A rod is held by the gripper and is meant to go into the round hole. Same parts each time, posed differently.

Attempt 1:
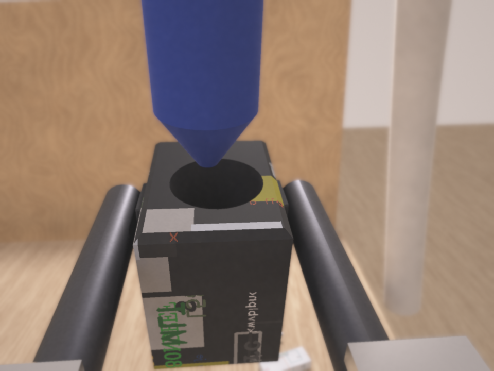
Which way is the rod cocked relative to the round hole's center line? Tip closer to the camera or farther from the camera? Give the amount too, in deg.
0.0°
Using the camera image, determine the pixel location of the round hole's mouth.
(216, 181)
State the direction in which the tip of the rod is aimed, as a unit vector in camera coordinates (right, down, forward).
[-0.03, 0.84, 0.55]

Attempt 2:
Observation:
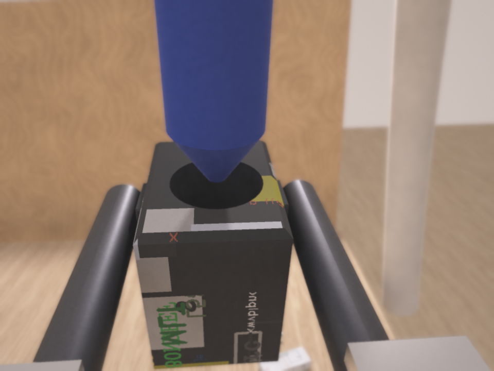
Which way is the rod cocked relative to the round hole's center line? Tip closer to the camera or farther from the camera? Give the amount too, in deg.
0.0°
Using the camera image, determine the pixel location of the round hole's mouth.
(216, 181)
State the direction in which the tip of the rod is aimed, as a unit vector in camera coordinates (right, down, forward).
[-0.03, 0.84, 0.55]
